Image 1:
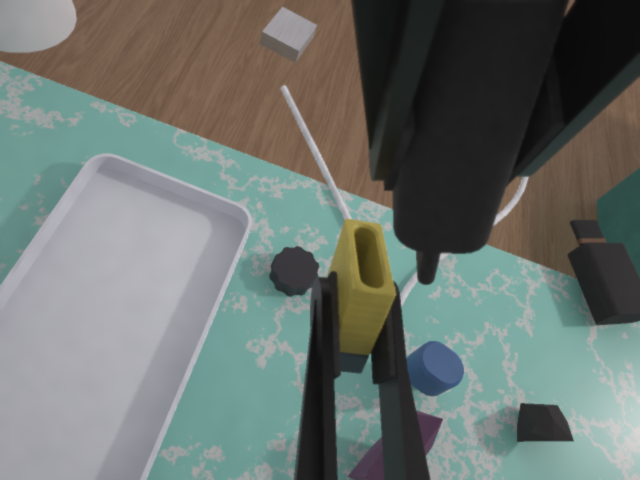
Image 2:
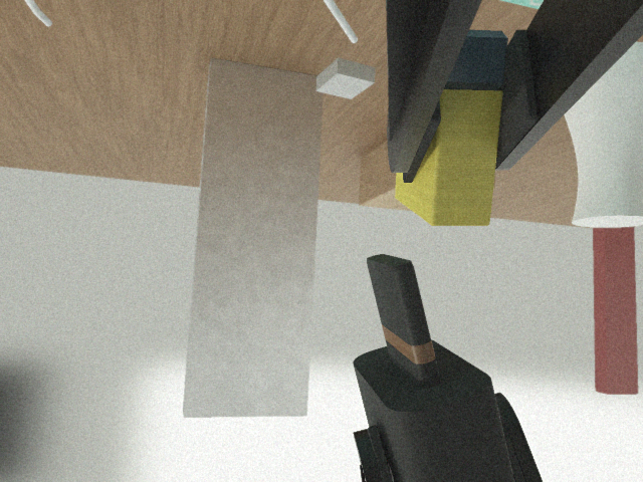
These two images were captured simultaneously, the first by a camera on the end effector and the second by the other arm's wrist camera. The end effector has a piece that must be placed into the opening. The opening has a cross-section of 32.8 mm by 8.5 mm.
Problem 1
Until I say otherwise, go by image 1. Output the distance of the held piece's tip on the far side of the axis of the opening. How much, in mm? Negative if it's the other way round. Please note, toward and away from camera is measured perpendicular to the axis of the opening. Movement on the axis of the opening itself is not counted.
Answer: -2.0
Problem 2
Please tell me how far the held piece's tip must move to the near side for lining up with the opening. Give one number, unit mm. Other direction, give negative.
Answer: -2.0
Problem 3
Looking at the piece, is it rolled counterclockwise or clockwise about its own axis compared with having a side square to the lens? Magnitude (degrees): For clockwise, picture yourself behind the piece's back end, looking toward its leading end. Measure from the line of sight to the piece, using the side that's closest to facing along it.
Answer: Counterclockwise, 11°
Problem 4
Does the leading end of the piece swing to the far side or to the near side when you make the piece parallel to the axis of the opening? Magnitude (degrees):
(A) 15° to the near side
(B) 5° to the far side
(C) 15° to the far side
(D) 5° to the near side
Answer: A
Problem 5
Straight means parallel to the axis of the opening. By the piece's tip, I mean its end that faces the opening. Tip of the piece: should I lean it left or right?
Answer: Left.
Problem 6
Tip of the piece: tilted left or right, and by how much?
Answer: Right by 9°
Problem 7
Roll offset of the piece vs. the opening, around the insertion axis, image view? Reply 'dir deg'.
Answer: cw 5
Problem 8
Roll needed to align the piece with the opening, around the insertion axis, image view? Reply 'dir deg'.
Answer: ccw 5
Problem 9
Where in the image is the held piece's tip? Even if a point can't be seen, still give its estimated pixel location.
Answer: x=423, y=250
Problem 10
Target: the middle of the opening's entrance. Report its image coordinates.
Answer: x=368, y=253
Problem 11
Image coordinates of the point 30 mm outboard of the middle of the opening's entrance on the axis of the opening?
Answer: x=394, y=182
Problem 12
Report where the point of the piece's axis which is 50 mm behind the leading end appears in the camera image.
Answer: x=447, y=128
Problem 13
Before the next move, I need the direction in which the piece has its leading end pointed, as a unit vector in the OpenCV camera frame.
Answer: [0.02, 0.65, 0.76]
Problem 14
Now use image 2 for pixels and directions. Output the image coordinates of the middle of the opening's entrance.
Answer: x=436, y=210
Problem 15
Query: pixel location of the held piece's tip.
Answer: x=386, y=259
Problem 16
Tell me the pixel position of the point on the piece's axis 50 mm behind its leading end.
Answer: x=430, y=440
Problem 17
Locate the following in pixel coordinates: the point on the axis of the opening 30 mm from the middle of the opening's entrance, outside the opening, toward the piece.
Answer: x=428, y=314
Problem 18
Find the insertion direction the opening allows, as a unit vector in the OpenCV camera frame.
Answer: [0.02, -0.97, -0.25]
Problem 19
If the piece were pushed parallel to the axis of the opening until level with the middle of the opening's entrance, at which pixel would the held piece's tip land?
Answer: x=389, y=216
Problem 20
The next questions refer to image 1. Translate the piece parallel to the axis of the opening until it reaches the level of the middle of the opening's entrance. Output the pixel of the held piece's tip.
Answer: x=412, y=274
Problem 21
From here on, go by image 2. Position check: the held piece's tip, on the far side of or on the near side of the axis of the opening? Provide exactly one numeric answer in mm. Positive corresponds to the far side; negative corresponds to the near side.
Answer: -11.7
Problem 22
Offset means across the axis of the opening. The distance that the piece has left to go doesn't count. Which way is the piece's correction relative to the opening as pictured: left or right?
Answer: Right
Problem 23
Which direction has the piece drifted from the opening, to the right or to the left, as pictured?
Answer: It has drifted to the left.
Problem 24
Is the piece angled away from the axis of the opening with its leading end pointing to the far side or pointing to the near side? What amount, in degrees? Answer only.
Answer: Far side, 7°
